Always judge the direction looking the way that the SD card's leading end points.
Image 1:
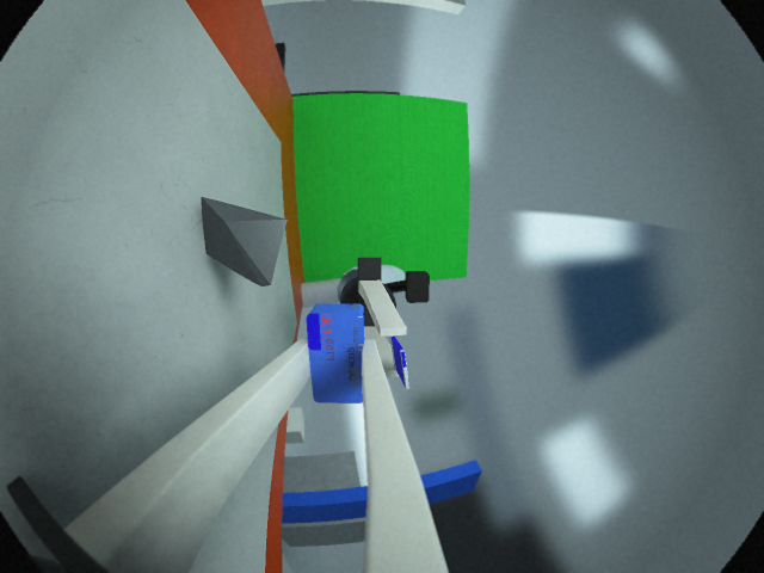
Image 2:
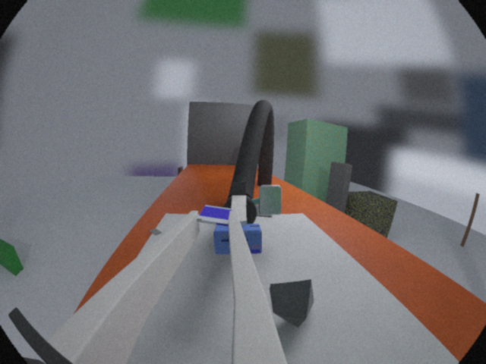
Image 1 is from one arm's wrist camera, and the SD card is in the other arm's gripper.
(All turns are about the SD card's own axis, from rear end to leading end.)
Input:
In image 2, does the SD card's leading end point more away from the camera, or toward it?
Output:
away

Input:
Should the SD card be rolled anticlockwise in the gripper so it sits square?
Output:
yes

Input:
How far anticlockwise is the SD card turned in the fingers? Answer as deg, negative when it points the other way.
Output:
-9
